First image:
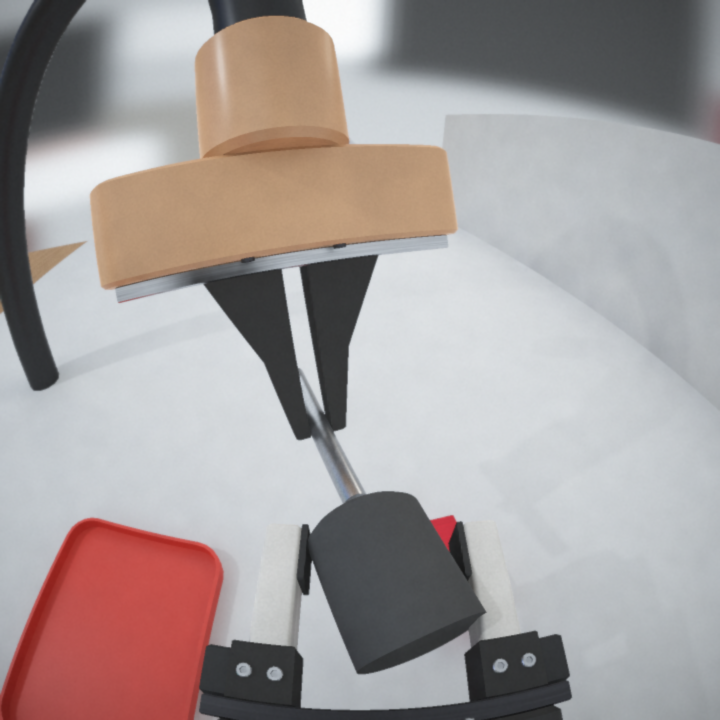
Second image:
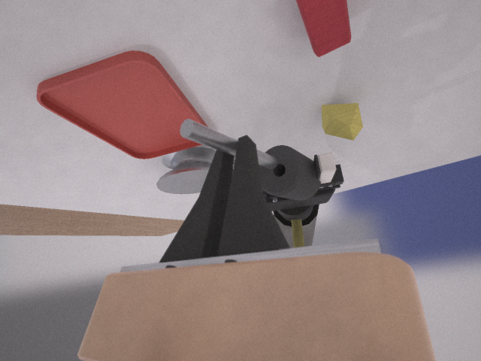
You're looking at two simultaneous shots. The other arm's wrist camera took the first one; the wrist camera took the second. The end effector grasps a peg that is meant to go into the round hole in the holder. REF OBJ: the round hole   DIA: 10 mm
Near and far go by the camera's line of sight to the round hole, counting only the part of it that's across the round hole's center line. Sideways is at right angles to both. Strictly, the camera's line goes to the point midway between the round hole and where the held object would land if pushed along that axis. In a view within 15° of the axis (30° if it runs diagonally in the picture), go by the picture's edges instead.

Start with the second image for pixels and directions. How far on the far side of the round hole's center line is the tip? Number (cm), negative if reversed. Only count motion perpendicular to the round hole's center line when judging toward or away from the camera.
0.21
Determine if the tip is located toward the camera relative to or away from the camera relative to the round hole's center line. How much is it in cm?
0.21 cm away
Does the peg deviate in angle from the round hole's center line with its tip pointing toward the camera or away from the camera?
toward
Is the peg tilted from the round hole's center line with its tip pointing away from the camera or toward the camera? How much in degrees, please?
2° toward
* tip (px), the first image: (356, 501)
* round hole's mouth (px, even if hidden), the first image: (368, 520)
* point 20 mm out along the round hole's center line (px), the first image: (347, 477)
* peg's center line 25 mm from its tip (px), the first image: (332, 453)
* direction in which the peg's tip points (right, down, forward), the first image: [0.39, 0.52, -0.76]
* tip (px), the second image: (271, 162)
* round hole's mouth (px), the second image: (279, 170)
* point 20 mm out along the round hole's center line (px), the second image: (266, 165)
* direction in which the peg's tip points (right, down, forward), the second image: [0.59, 0.15, 0.79]
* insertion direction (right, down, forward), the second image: [0.57, 0.14, 0.81]
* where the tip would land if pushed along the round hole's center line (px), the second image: (278, 165)
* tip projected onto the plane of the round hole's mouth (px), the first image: (367, 526)
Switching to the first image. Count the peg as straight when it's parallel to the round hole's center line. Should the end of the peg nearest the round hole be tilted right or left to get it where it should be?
left
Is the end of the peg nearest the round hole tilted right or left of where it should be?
right
